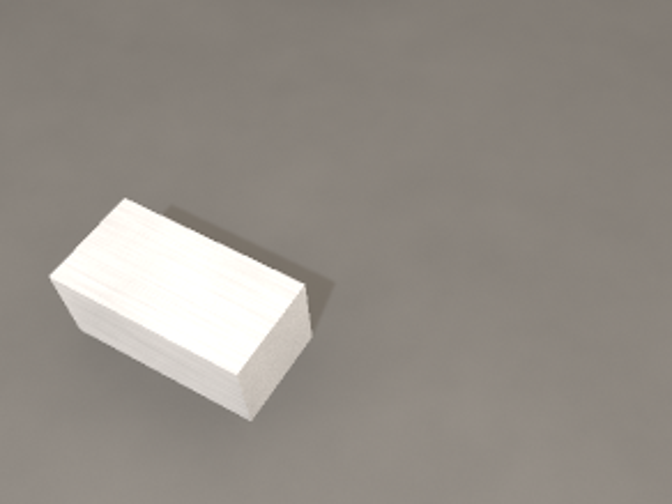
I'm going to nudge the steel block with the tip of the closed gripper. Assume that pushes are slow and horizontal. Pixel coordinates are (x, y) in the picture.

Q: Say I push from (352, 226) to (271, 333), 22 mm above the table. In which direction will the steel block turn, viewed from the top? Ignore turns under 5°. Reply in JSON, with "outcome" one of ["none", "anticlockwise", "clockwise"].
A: {"outcome": "clockwise"}
